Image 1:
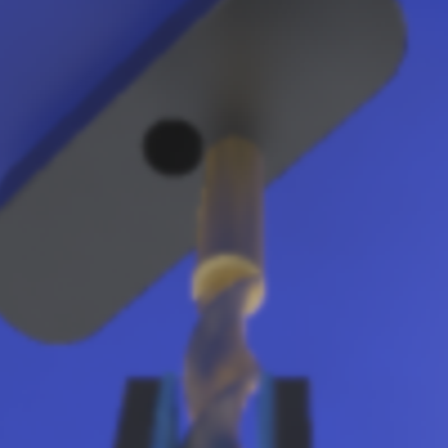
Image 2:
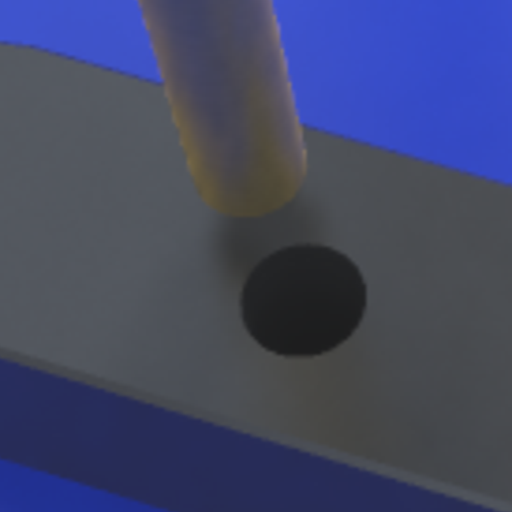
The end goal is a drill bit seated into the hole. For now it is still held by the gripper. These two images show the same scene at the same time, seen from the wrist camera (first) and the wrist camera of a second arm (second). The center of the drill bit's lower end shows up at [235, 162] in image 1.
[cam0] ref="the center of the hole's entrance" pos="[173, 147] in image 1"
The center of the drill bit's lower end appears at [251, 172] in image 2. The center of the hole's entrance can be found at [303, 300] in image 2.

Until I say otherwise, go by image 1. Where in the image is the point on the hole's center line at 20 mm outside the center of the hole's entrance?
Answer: [165, 190]
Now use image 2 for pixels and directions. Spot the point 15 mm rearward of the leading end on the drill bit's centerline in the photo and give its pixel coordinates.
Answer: [229, 89]
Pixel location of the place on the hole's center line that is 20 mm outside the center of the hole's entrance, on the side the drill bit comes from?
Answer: [278, 197]
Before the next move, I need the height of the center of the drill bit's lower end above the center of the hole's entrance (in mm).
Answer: 5.6
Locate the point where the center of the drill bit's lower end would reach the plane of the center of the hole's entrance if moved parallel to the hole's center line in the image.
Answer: [258, 200]
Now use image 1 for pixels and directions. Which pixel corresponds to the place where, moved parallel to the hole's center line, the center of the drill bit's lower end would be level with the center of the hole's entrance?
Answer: [235, 151]
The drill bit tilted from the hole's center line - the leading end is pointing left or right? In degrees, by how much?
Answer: 0.1° left
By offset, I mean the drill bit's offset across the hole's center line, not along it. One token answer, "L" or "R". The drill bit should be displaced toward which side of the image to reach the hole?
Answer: L
